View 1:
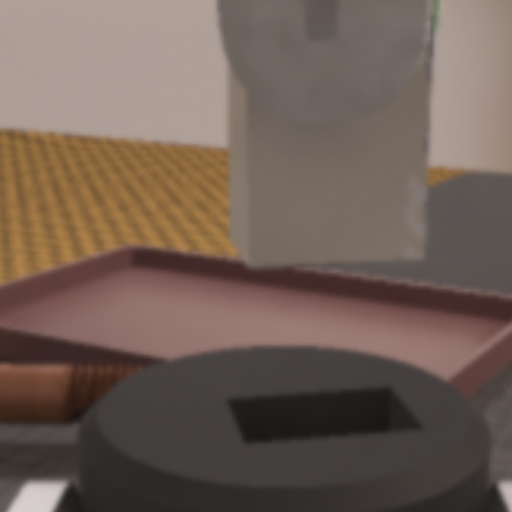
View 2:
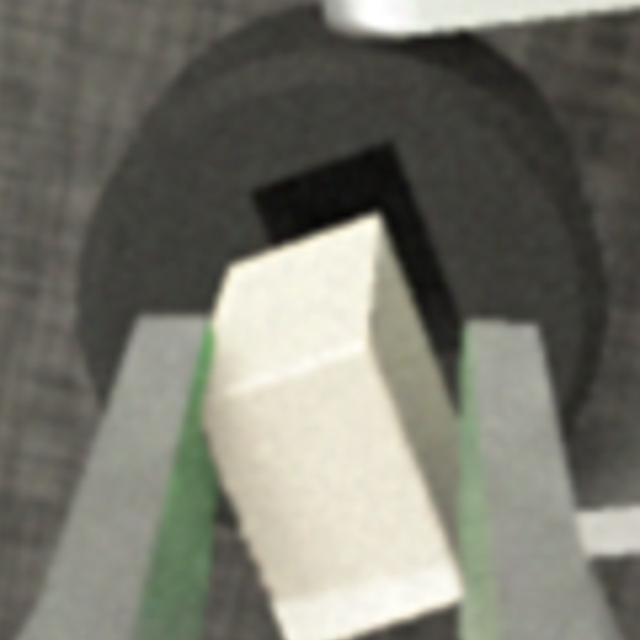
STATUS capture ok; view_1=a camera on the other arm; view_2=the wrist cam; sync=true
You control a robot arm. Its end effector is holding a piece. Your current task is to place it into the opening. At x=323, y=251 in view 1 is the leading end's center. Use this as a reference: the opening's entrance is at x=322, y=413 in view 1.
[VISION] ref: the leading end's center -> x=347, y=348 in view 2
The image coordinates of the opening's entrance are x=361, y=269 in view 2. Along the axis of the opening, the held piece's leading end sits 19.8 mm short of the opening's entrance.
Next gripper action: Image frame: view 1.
It's lined up and straight, so slide it straight in.
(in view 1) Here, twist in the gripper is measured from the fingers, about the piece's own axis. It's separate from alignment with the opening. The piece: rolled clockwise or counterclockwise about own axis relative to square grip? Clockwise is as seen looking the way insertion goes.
counterclockwise
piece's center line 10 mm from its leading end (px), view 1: x=325, y=165
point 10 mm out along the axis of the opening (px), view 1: x=323, y=334
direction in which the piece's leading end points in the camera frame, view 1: [-0.01, 0.95, 0.31]
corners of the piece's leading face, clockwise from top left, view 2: x=231, y=265, x=378, y=214, x=461, y=429, x=318, y=478
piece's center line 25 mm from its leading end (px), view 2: x=332, y=479
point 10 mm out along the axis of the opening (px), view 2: x=356, y=306
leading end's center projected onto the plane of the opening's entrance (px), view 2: x=357, y=270
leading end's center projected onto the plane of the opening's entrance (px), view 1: x=321, y=412
